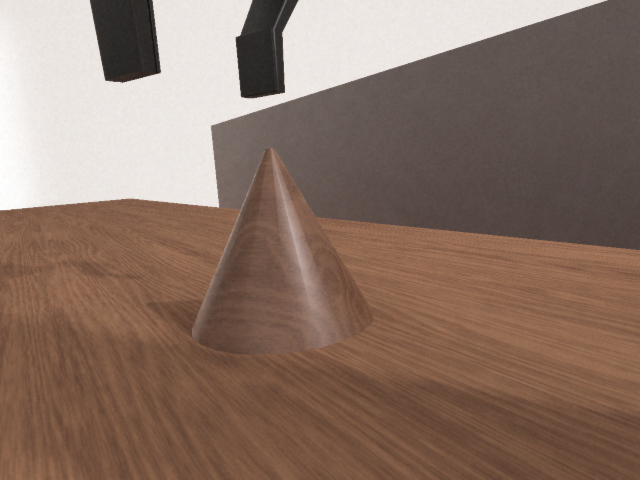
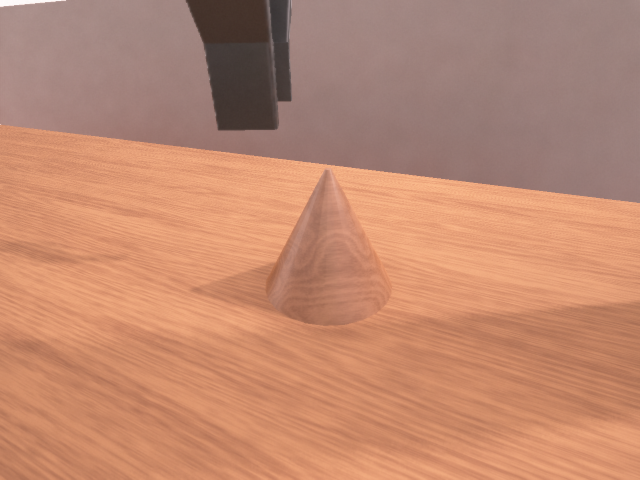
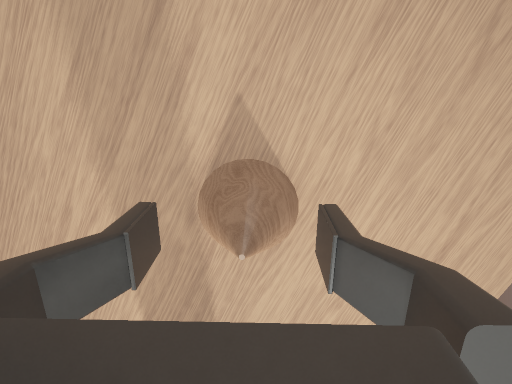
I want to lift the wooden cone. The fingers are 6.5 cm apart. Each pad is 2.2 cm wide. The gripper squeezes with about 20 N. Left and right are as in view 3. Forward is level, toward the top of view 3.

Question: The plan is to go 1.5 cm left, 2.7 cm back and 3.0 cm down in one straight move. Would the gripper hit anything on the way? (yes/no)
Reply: no
